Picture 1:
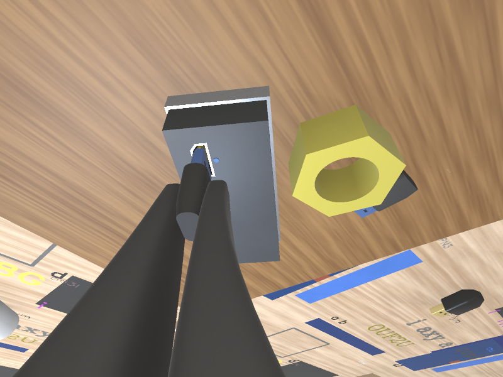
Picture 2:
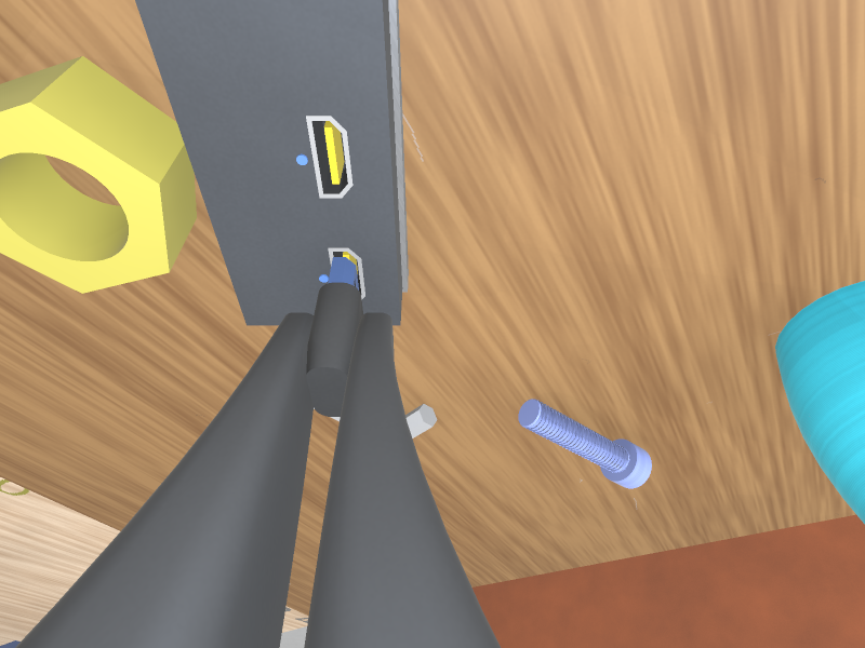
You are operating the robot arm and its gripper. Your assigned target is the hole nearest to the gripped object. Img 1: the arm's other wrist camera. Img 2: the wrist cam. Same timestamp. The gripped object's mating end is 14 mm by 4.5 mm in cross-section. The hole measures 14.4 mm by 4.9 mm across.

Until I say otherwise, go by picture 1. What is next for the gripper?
It's lined up and straight, so push it straight in.
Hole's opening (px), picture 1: (202, 161)
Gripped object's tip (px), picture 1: (201, 162)
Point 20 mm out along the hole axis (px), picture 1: (195, 201)
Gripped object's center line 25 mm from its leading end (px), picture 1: (193, 215)
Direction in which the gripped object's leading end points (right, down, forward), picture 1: [0.00, -0.72, 0.69]
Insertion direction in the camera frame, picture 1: [0.00, -0.72, 0.69]
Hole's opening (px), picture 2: (348, 277)
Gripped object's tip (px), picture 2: (347, 282)
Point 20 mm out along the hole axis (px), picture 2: (337, 347)
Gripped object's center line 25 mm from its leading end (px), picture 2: (333, 372)
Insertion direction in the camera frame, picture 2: [0.00, -0.72, 0.69]
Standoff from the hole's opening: 1.2 mm
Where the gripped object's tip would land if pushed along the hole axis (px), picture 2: (348, 278)
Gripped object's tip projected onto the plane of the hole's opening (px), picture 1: (202, 160)
